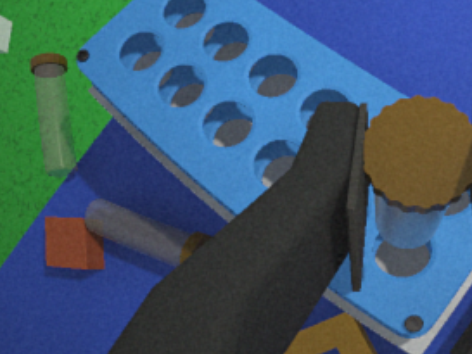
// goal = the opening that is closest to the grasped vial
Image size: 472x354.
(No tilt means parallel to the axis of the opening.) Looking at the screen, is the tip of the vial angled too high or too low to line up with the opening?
Too high
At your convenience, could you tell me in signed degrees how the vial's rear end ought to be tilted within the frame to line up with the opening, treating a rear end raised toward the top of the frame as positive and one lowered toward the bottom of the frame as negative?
+4°
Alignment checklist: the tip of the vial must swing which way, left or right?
right
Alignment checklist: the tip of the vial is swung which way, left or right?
left
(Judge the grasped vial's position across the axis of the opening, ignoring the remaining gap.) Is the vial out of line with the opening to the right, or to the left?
right
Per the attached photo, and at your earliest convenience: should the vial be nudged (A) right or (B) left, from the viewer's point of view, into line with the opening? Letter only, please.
B
